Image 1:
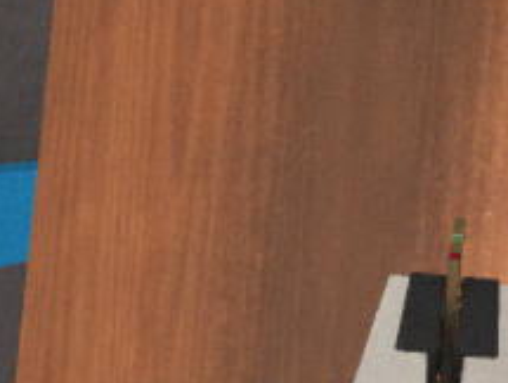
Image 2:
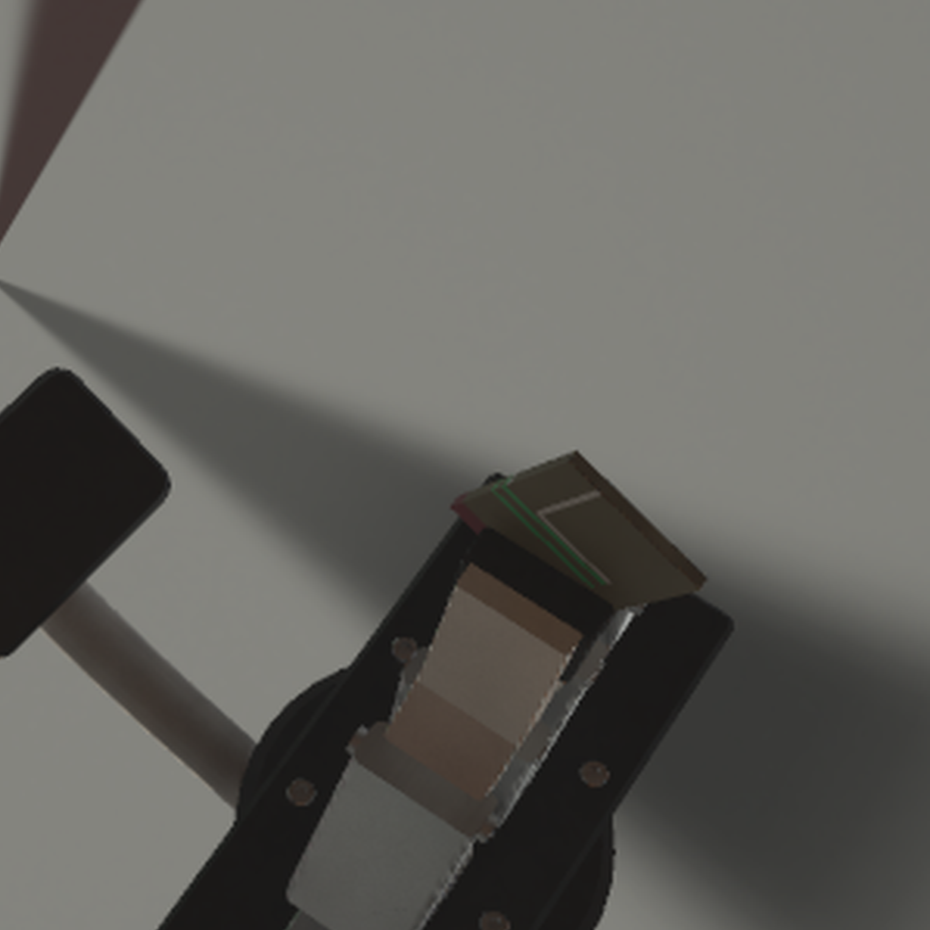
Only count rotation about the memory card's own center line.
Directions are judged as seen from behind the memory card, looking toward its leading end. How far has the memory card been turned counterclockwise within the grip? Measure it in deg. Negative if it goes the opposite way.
1
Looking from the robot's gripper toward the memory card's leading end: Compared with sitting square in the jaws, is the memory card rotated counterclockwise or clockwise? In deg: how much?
1 degree counterclockwise
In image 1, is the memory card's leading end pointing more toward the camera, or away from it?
Away
